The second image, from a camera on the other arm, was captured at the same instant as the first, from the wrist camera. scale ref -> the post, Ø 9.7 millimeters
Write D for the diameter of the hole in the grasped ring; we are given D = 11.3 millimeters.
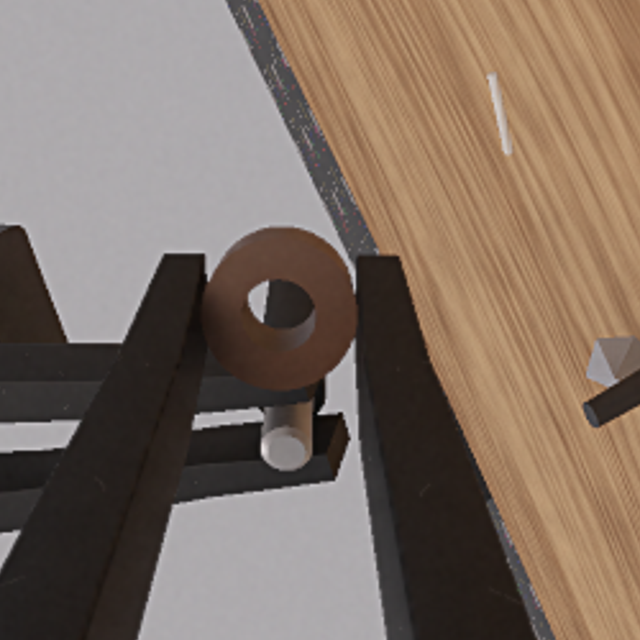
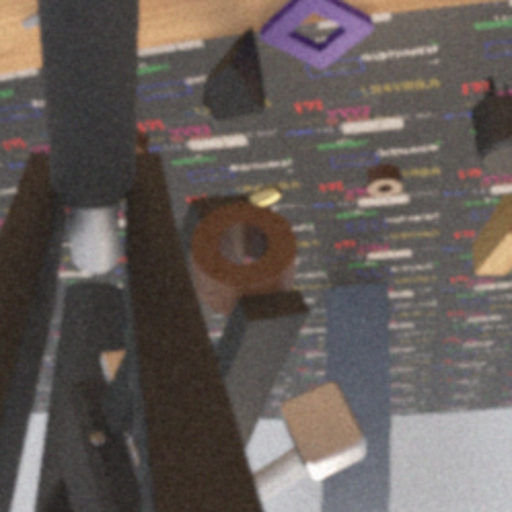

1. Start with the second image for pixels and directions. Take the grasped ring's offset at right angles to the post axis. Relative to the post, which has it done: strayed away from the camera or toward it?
away
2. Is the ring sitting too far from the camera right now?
Yes
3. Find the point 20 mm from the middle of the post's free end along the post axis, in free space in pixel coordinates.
(97, 313)
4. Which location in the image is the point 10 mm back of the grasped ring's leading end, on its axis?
(244, 268)
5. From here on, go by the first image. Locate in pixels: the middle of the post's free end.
(286, 452)
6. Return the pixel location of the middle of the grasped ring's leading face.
(282, 296)
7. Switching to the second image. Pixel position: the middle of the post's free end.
(95, 258)
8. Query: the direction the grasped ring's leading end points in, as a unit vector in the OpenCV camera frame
[-0.14, -0.67, -0.72]
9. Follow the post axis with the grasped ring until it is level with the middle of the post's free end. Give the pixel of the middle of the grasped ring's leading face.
(246, 228)
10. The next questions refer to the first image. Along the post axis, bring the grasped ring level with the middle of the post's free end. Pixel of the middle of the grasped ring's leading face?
(283, 285)
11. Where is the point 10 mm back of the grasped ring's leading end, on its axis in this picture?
(279, 311)
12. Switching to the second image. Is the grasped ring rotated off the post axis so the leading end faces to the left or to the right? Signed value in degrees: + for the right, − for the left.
-9
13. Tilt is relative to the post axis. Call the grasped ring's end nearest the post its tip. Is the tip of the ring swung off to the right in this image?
No.
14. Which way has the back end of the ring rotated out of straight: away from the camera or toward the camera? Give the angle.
Away from the camera, 3°
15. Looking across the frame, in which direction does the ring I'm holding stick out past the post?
To the right.
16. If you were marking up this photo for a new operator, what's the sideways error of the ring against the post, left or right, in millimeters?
Right, 31.1 mm
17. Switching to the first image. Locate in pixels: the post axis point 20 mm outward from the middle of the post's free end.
(282, 516)
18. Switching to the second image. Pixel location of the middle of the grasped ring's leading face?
(243, 242)
